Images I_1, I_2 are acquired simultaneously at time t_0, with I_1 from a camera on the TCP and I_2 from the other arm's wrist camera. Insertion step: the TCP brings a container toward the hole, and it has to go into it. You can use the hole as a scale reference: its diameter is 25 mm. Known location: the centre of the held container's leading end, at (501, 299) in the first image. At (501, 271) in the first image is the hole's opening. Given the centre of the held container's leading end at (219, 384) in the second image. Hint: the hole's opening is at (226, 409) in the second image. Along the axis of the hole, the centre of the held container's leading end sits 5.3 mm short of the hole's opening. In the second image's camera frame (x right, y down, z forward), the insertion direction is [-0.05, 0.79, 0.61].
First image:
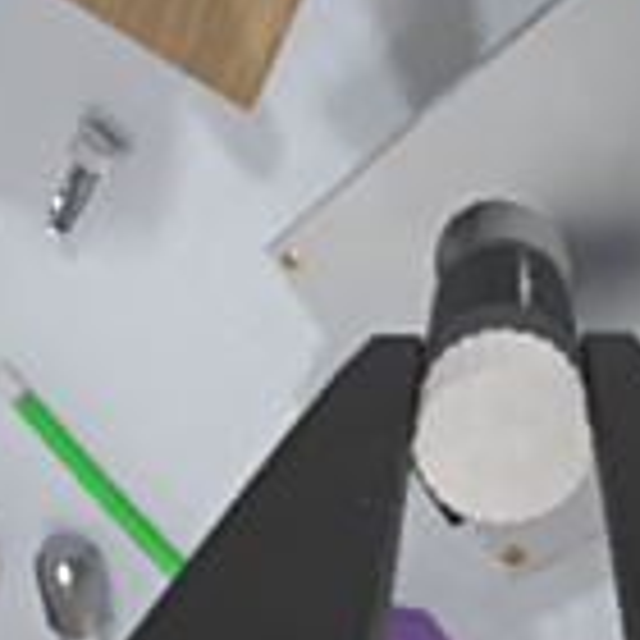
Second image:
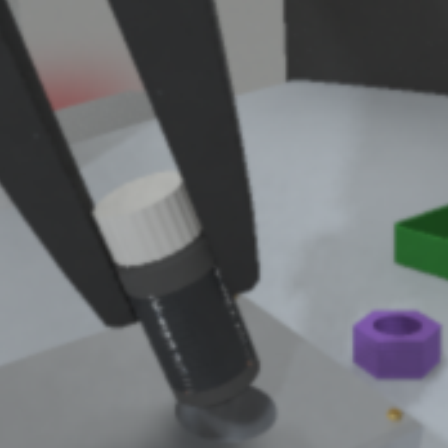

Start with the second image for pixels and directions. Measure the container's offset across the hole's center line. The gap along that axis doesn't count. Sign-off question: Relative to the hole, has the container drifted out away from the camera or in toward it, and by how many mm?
Out away from the camera, 3 mm
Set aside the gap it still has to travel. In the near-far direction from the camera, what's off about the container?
It's too far from the camera.
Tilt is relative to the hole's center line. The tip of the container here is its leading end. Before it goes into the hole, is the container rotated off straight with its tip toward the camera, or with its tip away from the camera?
It's rotated with its tip toward the camera.
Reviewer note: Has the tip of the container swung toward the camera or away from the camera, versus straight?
The tip has swung 2° toward the camera.
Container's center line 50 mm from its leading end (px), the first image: (503, 438)
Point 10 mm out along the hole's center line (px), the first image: (478, 289)
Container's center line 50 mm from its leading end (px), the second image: (142, 203)
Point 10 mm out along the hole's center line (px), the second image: (227, 376)
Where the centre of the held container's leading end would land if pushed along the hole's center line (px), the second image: (218, 402)
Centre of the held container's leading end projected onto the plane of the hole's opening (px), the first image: (513, 290)
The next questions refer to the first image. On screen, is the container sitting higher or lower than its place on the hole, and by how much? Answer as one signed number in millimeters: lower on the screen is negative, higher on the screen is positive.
-3 mm
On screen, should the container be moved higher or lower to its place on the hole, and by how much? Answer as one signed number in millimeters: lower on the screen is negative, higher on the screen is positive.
+3 mm
